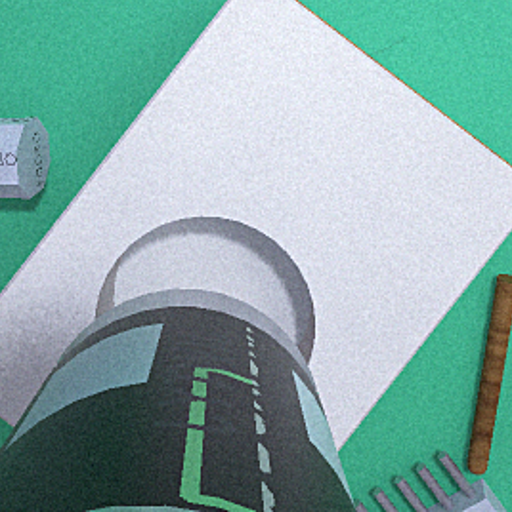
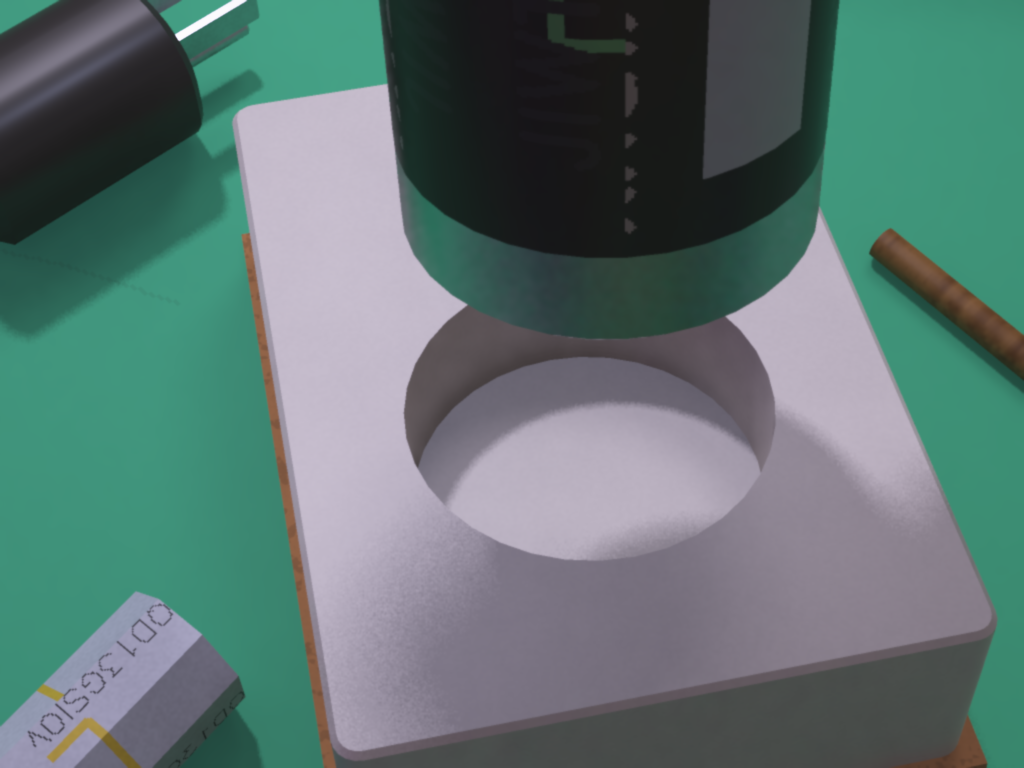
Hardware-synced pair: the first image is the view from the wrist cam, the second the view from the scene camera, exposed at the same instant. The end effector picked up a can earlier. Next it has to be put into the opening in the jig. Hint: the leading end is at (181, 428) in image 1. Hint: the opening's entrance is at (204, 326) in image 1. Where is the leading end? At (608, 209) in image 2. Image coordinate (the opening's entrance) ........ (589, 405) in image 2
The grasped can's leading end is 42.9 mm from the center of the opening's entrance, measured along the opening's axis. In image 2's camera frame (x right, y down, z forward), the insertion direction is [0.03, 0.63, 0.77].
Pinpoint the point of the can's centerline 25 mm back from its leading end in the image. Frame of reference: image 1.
(171, 499)
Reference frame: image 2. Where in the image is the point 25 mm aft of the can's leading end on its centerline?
(608, 46)
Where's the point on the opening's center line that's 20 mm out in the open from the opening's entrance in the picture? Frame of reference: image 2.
(589, 316)
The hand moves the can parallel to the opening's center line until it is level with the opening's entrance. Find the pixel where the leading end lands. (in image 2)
(604, 416)
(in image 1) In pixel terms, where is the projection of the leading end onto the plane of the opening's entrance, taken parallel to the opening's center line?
(204, 338)
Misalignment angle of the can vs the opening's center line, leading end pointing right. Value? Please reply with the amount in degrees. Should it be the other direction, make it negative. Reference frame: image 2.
1
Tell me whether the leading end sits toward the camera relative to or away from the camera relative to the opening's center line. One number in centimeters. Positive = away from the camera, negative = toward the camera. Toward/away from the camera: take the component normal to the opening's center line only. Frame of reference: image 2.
-0.2
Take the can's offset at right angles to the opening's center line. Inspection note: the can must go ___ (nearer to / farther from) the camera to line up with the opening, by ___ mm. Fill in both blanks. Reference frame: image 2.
Farther from, 2 mm
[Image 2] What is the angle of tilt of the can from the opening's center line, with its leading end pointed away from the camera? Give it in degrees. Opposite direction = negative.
-6
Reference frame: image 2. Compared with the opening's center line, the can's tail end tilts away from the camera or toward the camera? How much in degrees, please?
away, 6 degrees
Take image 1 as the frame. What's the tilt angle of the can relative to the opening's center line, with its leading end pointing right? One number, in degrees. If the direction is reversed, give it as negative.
-3
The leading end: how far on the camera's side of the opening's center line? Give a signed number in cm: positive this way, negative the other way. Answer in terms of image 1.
-0.3
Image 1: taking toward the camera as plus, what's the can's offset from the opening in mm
-3 mm
